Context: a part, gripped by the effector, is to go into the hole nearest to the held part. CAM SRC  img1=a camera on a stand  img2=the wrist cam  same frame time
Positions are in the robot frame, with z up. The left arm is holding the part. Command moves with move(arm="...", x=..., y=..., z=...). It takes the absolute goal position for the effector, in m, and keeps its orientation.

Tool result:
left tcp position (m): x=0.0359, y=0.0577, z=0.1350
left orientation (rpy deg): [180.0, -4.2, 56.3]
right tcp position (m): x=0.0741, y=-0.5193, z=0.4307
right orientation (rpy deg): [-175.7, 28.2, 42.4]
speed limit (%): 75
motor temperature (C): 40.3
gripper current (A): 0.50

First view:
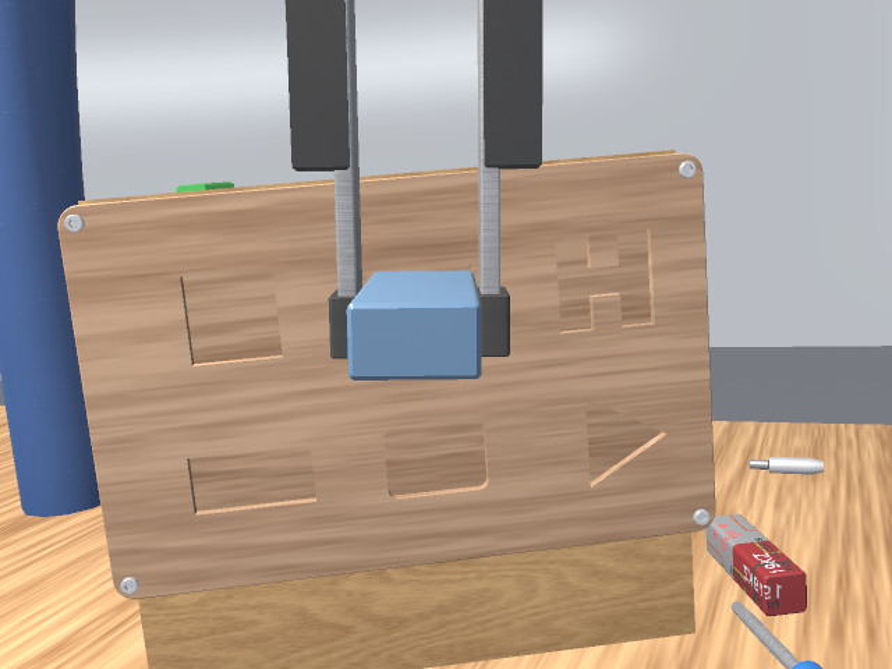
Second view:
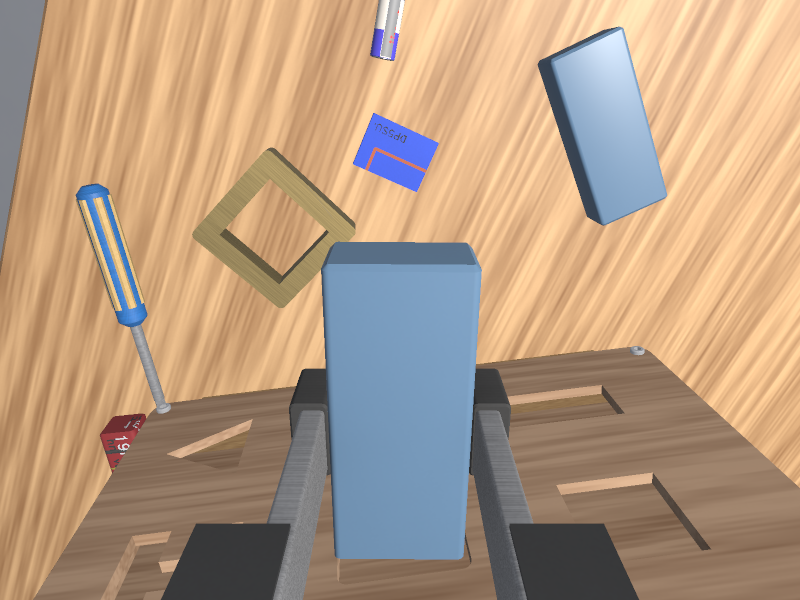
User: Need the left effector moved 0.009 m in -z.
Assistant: move(arm="left", x=0.0359, y=0.0577, z=0.1260)
